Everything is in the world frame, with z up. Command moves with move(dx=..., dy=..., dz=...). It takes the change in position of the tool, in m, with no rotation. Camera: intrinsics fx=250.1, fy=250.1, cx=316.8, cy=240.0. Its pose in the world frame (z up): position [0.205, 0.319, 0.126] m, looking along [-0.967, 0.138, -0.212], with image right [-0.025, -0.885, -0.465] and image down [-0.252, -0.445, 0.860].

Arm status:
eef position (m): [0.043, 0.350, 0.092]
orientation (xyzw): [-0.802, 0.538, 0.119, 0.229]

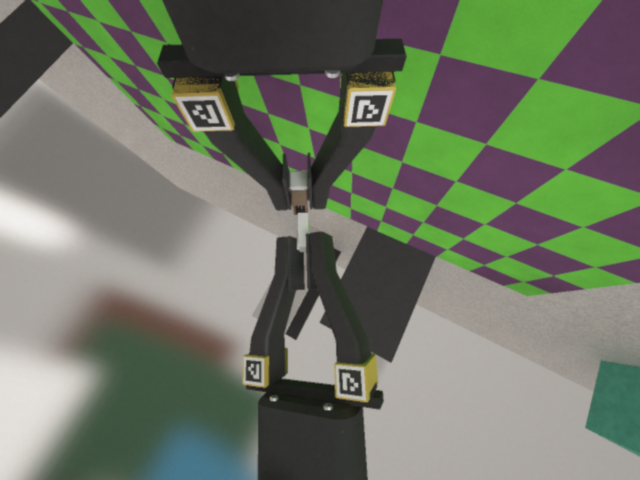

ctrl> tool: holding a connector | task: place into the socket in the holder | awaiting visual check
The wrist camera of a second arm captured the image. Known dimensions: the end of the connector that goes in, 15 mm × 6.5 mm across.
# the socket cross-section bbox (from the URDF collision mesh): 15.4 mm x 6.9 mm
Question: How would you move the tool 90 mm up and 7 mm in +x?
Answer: move(dx=0.007, dy=0.000, dz=0.090)

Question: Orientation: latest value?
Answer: [-0.802, 0.538, 0.119, 0.229]
